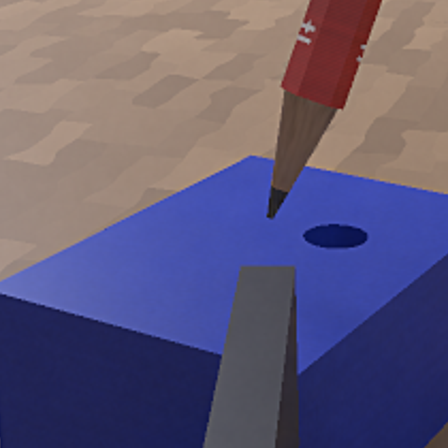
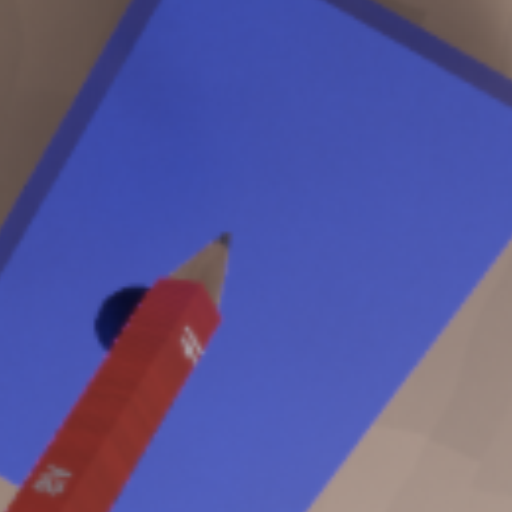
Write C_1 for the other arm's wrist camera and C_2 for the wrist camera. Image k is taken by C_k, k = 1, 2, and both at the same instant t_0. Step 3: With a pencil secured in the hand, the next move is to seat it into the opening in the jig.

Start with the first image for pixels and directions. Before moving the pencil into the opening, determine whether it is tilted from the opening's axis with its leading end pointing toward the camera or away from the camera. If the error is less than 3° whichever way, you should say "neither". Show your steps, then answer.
If it were straight, the pencil would be seen about 69° from end-on
It's seen about 81° from end-on
Its back end leans 81 - 69 = 12° away from the camera, so its leading end points toward the camera
So: toward
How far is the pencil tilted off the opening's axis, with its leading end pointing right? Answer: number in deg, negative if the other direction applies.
-19
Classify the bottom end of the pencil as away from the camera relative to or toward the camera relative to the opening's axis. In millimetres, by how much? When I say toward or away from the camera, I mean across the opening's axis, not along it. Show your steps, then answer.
The first image: leading end at (269, 218), opening at (335, 236)
The second image: leading end at (227, 235), opening at (136, 324)
Let g be the gap along the axis, d the offset away from the first image's camera, and s the offset to the right in the first image
s ≈ -9.4 mm
In the first image it looks 2.3 mm out along the axis: 0.93 g + 0.37 d + 0.01 s = 2.3
In the second image it looks -9.2 mm out along the axis: 0.34 g + 0.94 d - 0.05 s = -9.2
Solving: g = 7.8 mm, d = -13.1 mm
So: toward, 13.1 mm
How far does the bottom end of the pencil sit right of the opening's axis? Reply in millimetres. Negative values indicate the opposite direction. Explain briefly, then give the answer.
Leading end at (269, 218), opening at (335, 236)
Gap along the axis ≈ 7.9 mm
Pushed straight in, it lands at (269, 271)
Its miss has a component of 65.7 px left
Scale that way ≈ 6.97 px/mm
Offset = 65.7 / 6.97 = 9.4 mm
So: -9.4
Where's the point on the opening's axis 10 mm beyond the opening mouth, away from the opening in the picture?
(337, 172)
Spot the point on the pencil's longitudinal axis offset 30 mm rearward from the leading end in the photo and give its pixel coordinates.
(343, 8)
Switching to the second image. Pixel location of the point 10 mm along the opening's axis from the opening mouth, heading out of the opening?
(137, 354)
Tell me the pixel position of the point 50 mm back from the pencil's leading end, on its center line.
(69, 491)
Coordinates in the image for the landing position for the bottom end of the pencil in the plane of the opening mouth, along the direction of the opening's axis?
(224, 214)
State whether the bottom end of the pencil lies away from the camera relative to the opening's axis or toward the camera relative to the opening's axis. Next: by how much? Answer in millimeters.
toward, 11.8 mm
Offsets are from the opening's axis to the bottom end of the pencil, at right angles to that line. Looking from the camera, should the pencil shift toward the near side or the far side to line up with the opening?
Far side
